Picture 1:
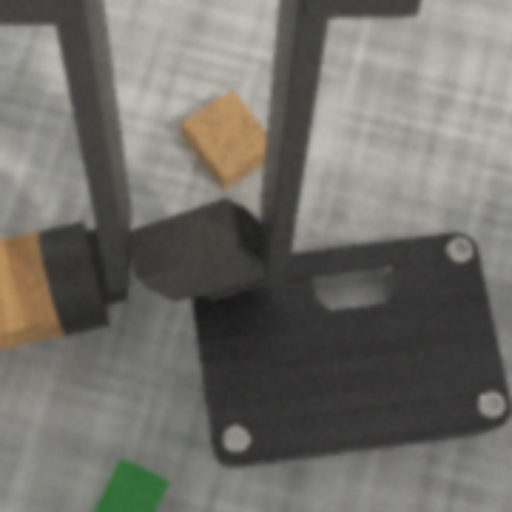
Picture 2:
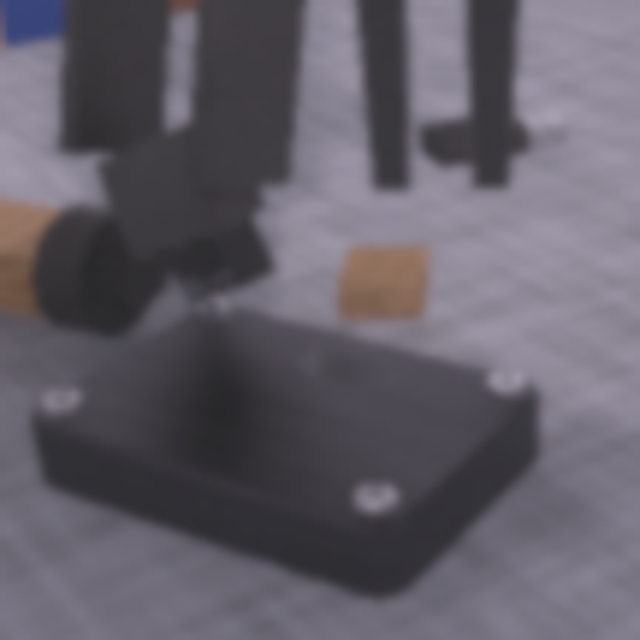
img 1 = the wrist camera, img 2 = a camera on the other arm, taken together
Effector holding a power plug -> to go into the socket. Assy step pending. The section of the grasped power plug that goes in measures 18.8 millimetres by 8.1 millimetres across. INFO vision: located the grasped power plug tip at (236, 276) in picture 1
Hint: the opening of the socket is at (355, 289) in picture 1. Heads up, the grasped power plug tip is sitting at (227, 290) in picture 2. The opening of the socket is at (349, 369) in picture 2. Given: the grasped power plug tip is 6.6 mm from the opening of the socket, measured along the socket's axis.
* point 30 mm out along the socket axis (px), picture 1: (383, 241)
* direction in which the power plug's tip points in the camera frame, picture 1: [0.42, 0.12, 0.90]
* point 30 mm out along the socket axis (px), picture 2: (337, 200)
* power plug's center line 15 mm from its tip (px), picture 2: (190, 211)
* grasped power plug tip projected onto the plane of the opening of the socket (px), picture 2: (231, 324)
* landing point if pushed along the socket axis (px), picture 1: (235, 286)

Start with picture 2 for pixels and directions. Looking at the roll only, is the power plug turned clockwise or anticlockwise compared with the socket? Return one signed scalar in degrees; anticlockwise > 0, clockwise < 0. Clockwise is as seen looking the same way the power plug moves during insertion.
0

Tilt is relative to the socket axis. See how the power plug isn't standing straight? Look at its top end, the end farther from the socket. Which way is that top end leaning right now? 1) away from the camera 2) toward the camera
1

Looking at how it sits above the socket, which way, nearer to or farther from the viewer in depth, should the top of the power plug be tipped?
Toward the viewer

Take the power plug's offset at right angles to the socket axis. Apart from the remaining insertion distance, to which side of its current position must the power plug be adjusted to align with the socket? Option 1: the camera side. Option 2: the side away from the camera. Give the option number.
1

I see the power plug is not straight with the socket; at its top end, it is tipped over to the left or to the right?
It is tipped to the left.

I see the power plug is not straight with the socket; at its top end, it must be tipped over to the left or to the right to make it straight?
It must be tipped to the right.
